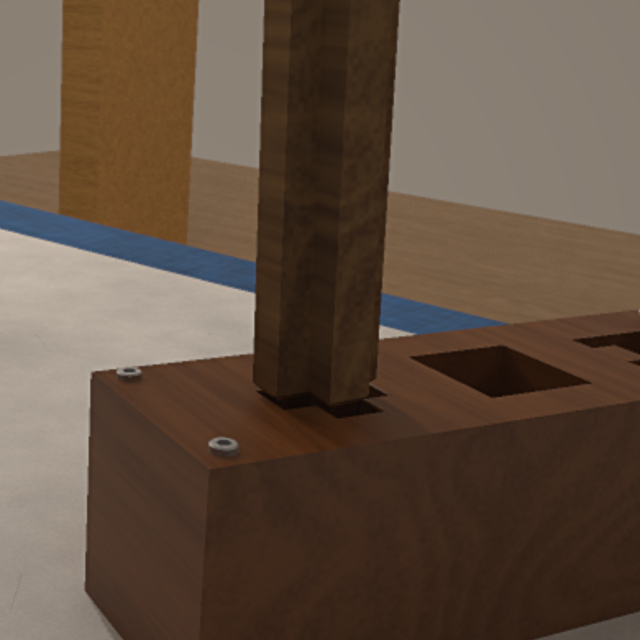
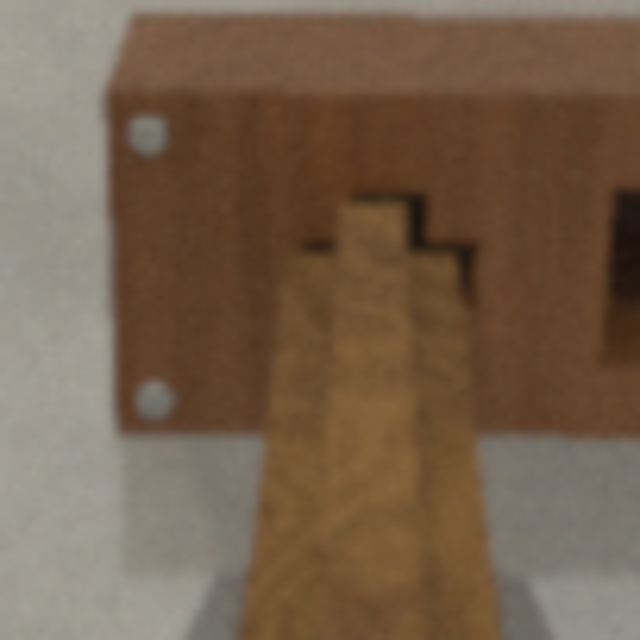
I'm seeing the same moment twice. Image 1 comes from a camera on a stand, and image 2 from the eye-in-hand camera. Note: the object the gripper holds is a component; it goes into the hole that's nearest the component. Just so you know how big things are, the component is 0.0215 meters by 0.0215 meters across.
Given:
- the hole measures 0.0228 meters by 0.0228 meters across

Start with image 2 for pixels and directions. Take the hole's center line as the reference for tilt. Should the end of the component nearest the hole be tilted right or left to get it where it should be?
left
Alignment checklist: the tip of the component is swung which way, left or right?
right
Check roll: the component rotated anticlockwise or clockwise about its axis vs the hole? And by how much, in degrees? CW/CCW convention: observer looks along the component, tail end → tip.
1° anticlockwise
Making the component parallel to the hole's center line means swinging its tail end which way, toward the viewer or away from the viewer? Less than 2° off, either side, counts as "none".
none
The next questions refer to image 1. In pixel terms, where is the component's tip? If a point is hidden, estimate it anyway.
(314, 386)
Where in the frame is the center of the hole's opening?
(324, 393)
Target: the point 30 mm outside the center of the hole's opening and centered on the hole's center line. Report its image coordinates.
(337, 234)
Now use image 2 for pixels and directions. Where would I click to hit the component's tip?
(371, 280)
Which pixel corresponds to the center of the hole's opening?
(387, 277)
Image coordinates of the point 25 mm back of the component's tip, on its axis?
(371, 352)
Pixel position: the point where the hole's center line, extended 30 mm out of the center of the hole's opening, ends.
(399, 365)
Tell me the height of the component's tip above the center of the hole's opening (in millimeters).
1.5
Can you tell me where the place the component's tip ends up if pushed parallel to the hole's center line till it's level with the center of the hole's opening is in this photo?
(371, 276)
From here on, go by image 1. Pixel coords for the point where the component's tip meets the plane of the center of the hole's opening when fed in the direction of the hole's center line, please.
(313, 394)
